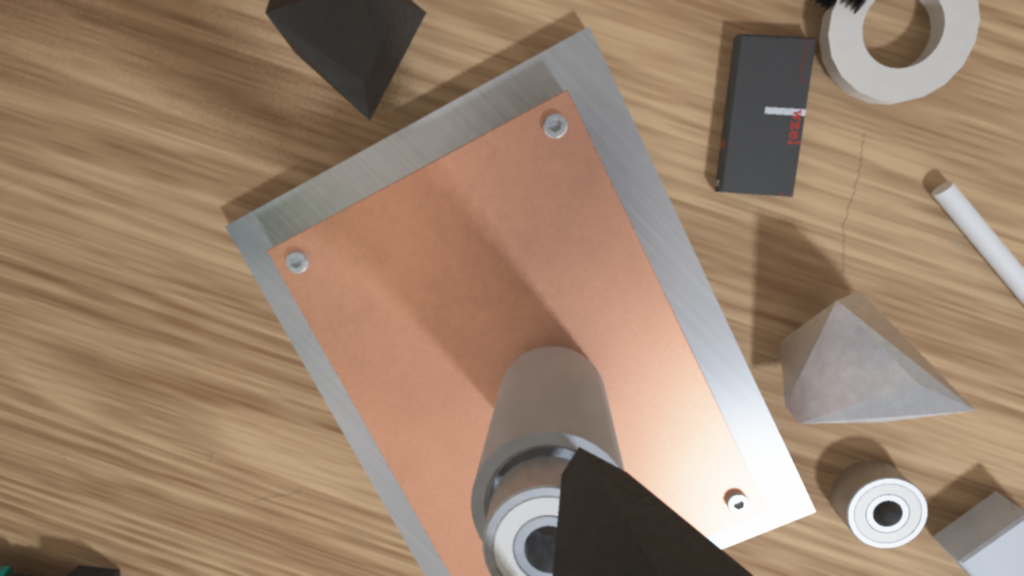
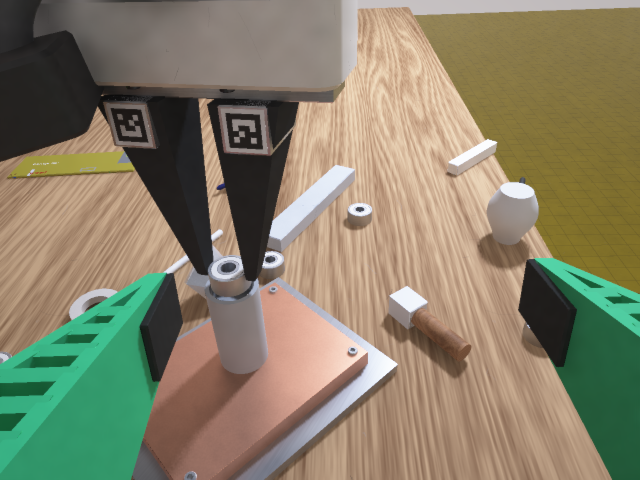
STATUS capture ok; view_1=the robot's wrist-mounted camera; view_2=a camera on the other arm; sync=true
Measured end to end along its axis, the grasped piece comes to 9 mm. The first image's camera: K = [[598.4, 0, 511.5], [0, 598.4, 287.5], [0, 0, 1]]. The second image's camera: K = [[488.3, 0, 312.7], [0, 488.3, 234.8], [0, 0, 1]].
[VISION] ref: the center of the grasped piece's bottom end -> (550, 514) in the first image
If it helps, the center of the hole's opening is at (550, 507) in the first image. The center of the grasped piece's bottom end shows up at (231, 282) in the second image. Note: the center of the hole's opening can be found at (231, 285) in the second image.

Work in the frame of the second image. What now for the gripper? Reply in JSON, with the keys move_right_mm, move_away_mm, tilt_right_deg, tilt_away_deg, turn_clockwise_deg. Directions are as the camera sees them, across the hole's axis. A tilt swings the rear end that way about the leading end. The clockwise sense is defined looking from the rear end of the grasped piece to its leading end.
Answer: {"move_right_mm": -0.1, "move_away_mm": 0.0, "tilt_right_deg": 1, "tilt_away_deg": 0, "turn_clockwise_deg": 0}
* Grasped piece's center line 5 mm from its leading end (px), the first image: (550, 532)
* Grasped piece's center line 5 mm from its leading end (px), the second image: (229, 274)
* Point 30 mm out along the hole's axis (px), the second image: (221, 231)
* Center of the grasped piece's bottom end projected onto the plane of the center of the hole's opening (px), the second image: (231, 285)
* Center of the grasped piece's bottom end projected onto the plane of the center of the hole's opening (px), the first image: (550, 508)

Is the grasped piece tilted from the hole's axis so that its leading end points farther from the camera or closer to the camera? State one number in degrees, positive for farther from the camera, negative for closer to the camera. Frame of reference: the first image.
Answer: 1
